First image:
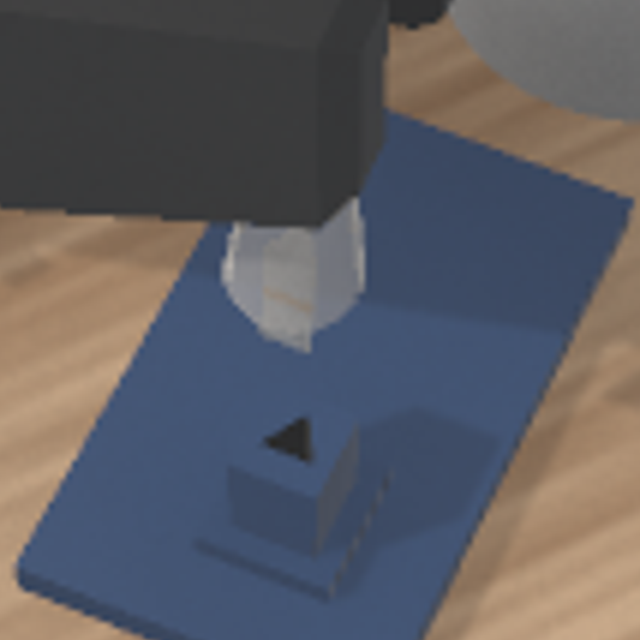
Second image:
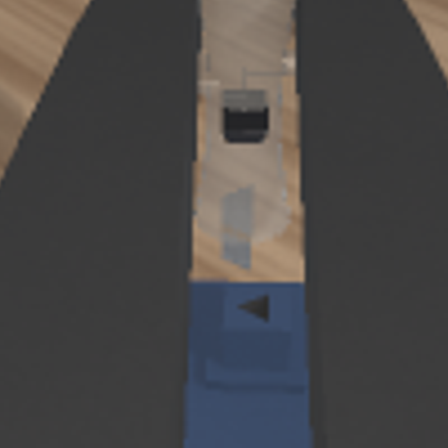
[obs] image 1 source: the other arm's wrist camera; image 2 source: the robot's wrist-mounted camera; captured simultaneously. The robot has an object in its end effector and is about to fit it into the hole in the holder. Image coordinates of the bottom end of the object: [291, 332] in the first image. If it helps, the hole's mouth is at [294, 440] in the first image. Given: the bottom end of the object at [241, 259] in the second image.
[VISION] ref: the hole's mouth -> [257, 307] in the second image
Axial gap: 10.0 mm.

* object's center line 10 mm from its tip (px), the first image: [296, 244]
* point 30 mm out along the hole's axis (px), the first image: [297, 166]
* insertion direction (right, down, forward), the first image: [-0.01, 0.37, 0.93]
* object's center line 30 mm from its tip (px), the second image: [245, 54]
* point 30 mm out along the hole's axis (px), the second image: [259, 127]
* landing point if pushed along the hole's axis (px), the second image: [241, 313]
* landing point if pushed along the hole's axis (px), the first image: [290, 415]
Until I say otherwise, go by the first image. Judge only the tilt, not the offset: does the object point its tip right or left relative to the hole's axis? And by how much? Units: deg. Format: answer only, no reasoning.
left, 1.7°
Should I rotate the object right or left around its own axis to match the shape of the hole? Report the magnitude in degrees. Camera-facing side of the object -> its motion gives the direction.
Unclear from this view: probably between 11.0° left and 22.0° right. A closer look or another angle would help.
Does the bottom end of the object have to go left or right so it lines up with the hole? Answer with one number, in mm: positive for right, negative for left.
0.3
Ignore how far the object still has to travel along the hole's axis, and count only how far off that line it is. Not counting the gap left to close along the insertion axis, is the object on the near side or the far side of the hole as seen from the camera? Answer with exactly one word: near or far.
far
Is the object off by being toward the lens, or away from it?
Away from the lens, 2.1 mm.
